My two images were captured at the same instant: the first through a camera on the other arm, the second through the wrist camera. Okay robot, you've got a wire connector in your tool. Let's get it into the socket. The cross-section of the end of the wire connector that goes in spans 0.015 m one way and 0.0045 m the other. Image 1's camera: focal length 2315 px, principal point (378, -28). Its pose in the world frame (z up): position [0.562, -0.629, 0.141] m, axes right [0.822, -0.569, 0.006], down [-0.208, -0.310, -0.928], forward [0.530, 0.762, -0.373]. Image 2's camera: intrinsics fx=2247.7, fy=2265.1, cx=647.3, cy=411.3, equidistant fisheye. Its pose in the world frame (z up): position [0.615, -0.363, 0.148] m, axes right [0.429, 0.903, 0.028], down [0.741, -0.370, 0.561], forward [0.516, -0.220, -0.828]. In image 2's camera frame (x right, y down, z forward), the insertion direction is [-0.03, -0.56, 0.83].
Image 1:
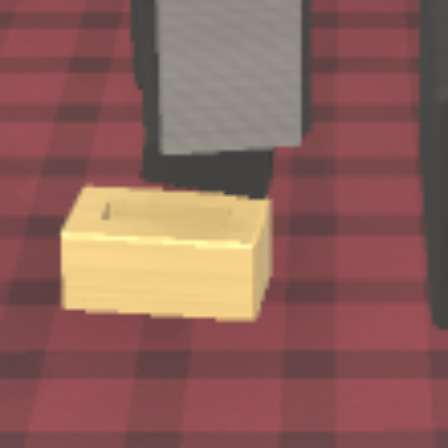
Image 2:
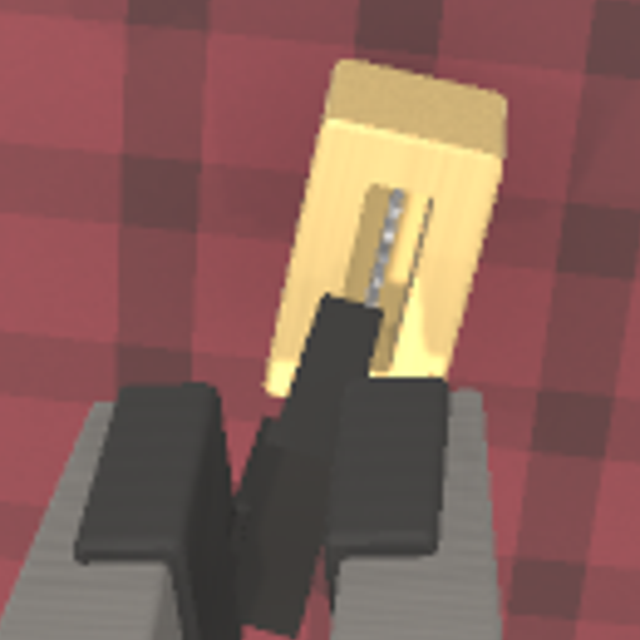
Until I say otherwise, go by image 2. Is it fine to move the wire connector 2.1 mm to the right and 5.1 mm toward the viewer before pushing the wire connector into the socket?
Not yet. Tilt the wire connector's rear end 6 degrees to the right and 6 degrees toward the viewer, pivoting on its leading end. Then make that move, and guide it straight in.

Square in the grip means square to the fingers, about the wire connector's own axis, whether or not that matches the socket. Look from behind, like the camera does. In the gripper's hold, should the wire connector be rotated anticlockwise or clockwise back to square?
It should be rotated anticlockwise by 17 degrees.

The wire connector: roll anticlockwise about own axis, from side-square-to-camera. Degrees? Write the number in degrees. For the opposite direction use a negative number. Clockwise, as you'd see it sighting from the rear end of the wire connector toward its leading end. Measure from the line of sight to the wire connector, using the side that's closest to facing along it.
3
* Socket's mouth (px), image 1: (166, 214)
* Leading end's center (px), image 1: (206, 182)
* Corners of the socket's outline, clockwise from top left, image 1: (108, 201), (232, 208), (226, 227), (99, 219)
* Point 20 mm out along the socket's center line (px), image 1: (161, 62)
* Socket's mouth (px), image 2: (378, 282)
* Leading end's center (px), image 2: (334, 379)
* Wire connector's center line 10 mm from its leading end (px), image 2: (304, 472)
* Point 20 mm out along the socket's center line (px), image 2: (356, 443)
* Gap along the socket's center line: 5.5 mm
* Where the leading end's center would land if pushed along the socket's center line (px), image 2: (341, 337)
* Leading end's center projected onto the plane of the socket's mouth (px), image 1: (207, 223)
